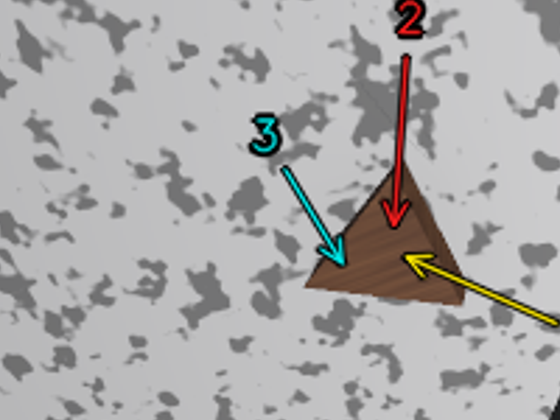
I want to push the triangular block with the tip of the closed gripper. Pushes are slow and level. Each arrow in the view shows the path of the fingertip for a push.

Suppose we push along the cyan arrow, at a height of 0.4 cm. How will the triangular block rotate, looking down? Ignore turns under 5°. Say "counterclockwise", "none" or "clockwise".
counterclockwise
